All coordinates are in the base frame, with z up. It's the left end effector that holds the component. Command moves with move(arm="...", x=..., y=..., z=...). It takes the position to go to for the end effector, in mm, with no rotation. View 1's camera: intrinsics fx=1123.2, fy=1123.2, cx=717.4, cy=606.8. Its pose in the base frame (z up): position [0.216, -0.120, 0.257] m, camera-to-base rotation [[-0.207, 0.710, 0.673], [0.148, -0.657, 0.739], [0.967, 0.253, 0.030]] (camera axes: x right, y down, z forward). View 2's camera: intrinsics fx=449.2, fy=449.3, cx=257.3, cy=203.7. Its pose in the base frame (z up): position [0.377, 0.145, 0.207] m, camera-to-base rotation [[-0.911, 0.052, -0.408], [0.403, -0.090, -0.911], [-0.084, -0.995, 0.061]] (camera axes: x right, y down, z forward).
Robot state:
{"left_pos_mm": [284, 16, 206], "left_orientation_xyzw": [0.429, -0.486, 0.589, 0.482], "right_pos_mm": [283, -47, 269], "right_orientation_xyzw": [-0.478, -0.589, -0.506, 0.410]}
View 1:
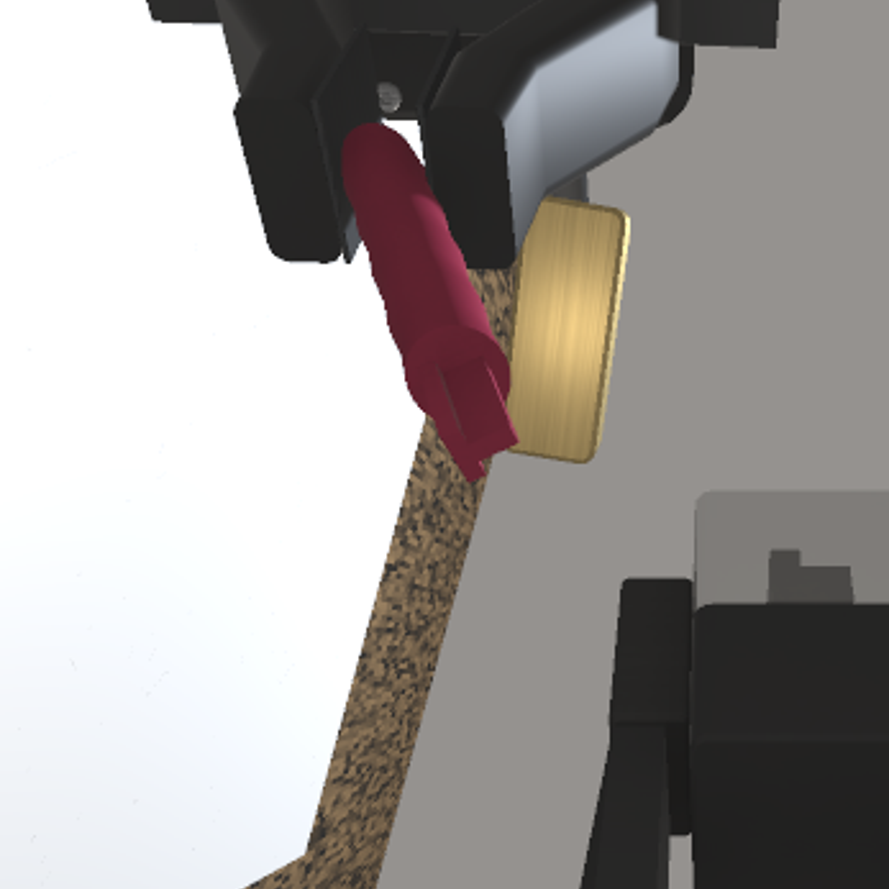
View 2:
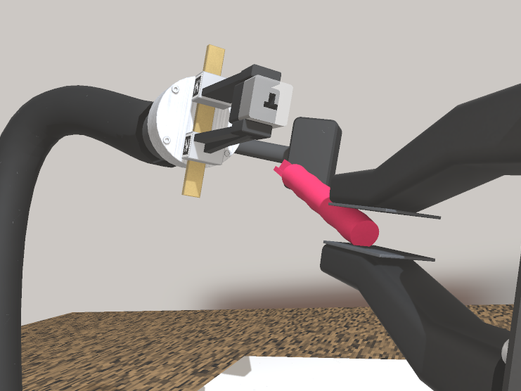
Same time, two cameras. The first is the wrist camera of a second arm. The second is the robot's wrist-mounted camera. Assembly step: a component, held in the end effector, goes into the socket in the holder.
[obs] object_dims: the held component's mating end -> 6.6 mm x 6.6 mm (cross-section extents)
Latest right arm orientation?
[-0.478, -0.589, -0.506, 0.410]
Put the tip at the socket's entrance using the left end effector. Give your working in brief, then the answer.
Now at [284, 16, 206]
Move by [-3, -10, 33]
x: 284 - 3 = 281
y: 16 - 10 = 6
z: 206 + 33 = 239
Final answer: move(arm="left", x=281, y=6, z=239)
